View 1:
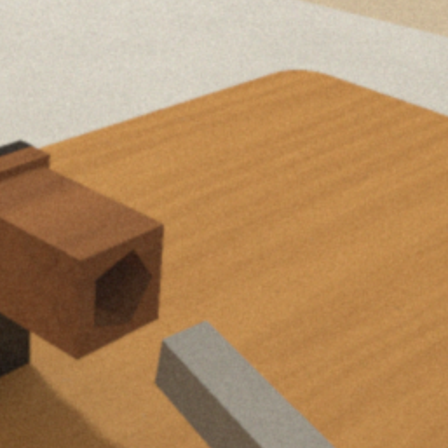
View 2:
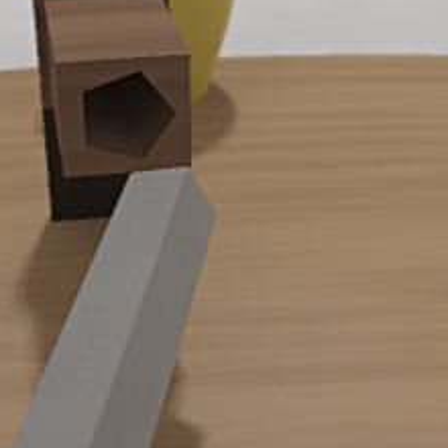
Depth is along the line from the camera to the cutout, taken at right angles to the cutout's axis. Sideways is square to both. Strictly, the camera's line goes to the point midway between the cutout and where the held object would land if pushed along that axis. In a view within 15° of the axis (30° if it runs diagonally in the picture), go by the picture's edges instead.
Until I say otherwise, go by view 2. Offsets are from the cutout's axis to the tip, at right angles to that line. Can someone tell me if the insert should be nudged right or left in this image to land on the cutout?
It should be nudged left.

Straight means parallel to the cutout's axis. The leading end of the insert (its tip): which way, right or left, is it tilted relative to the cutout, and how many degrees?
Right, 18°

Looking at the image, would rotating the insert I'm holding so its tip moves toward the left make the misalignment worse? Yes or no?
No

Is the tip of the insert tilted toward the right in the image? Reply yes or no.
yes

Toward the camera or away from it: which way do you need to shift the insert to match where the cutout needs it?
Toward

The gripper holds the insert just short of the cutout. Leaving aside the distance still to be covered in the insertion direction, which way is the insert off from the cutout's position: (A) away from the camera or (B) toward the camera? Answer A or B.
A

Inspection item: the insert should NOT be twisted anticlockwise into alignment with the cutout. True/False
False

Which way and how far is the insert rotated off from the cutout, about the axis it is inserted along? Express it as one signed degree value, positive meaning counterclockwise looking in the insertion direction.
-6°
